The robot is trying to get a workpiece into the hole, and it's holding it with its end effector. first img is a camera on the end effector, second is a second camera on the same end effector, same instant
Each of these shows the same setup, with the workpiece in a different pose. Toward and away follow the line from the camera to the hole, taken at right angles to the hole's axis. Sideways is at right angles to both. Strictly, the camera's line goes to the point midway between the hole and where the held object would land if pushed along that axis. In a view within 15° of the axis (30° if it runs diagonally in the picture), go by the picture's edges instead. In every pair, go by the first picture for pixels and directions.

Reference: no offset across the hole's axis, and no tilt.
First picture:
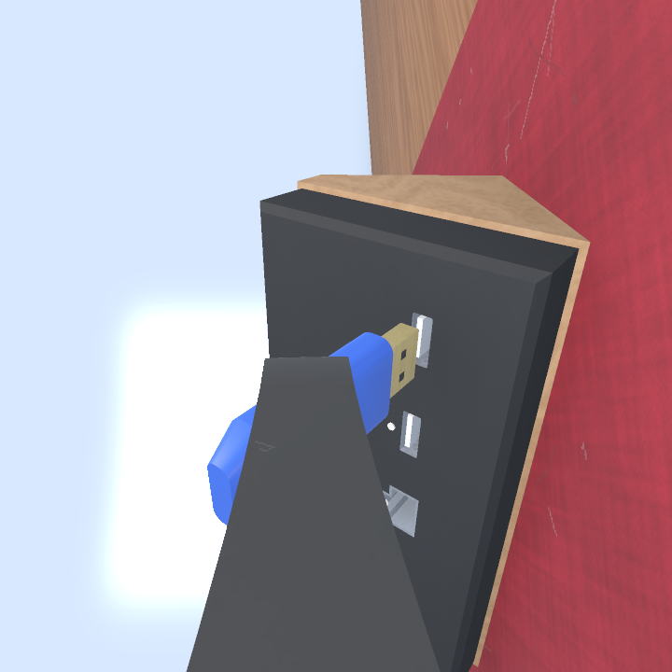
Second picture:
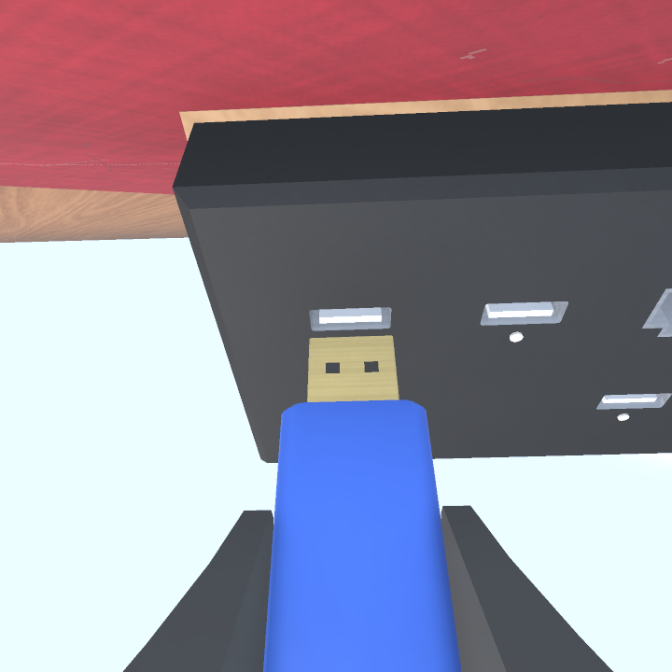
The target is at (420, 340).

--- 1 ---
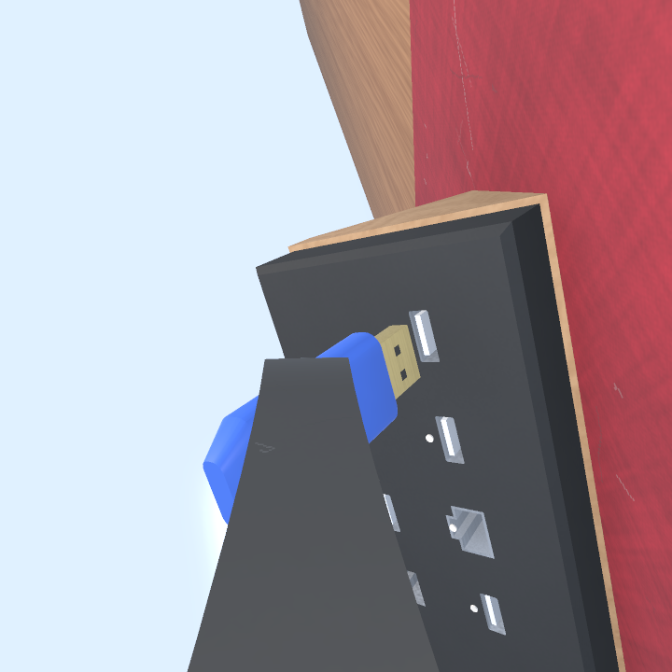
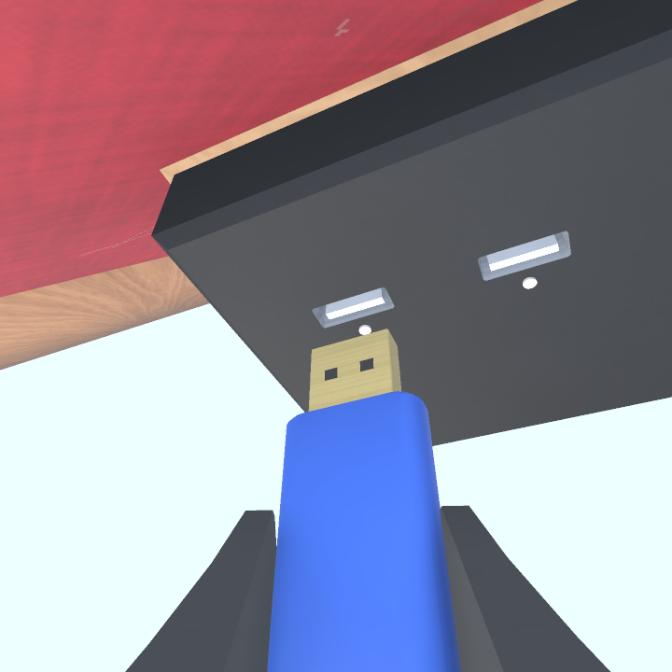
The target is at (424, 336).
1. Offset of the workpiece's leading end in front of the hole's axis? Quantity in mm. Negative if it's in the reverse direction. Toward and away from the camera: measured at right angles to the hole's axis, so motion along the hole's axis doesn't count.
-0.1
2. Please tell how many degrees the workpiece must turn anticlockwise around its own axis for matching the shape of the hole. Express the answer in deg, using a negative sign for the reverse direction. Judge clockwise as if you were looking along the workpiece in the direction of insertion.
0

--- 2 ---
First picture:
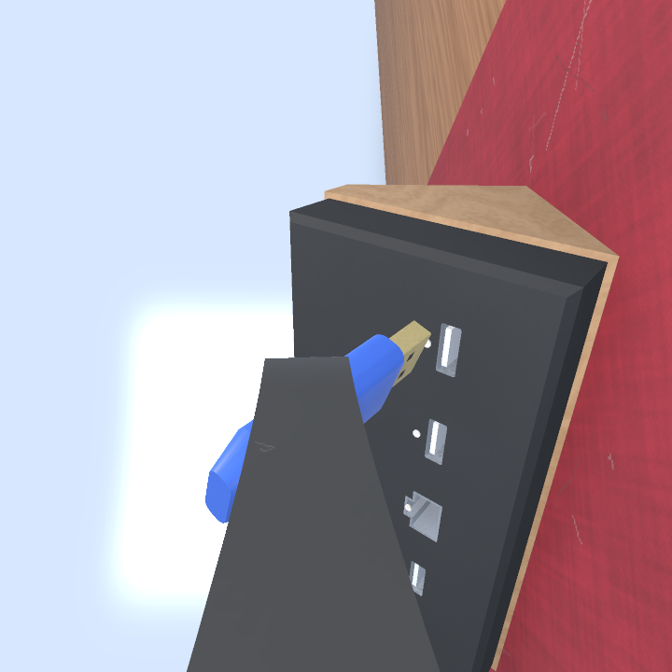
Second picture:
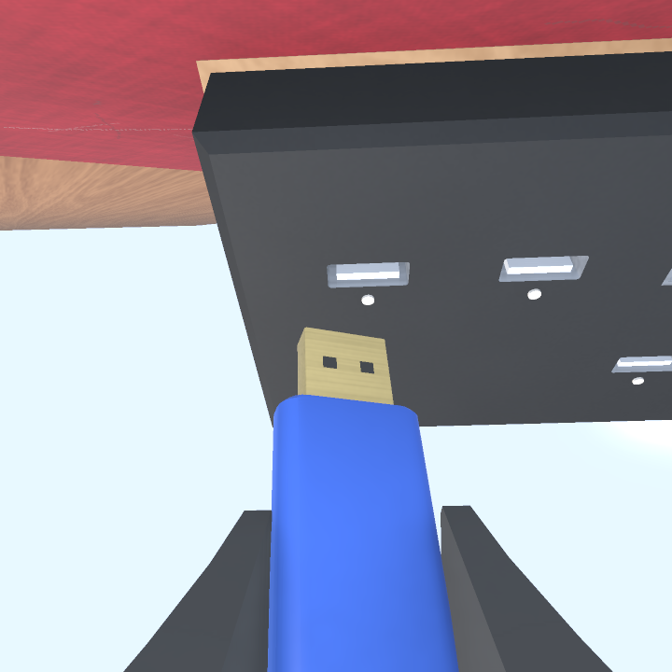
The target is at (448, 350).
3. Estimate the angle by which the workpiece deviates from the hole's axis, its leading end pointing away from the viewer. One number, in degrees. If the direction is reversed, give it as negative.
-3
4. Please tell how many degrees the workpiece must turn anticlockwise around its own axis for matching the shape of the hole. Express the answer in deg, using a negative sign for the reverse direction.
+20

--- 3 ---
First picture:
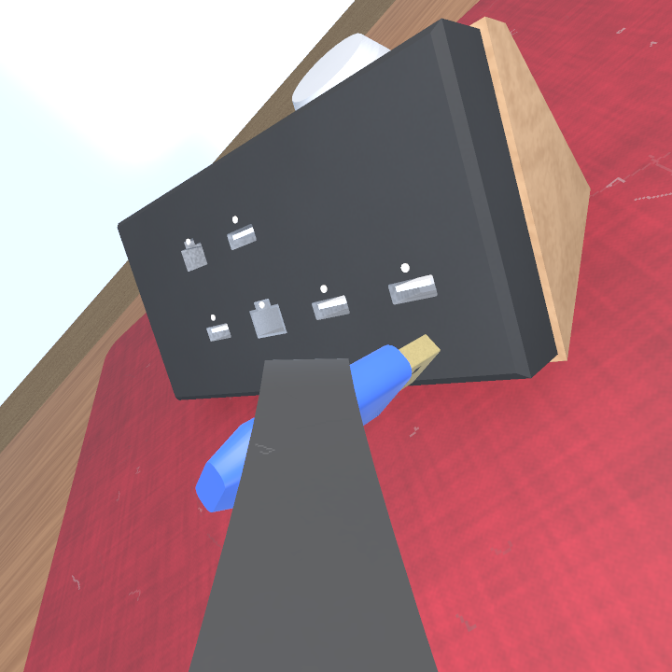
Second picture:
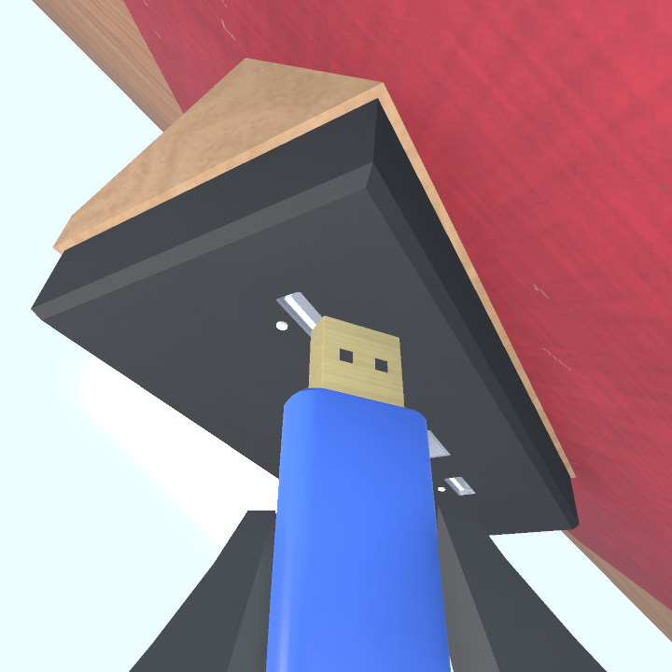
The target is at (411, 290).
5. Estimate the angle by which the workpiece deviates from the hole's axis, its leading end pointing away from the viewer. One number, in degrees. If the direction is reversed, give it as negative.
-5
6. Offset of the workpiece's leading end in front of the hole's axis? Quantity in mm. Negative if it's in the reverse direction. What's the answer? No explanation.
+1.9
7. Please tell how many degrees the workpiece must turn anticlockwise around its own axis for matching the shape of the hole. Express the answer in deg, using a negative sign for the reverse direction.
-34
